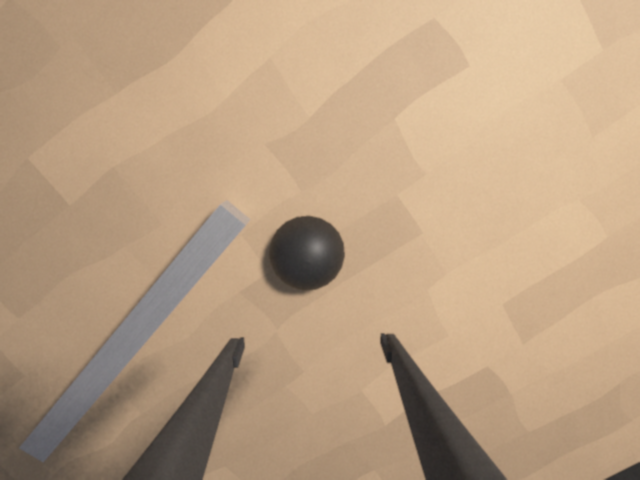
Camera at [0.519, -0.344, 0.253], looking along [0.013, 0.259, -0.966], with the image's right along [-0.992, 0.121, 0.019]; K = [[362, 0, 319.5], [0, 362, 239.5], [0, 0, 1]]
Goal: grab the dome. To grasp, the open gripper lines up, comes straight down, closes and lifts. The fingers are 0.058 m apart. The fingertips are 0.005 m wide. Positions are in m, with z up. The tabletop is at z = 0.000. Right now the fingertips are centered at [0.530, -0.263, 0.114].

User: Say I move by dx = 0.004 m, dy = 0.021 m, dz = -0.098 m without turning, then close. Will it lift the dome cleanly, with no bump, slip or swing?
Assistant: No
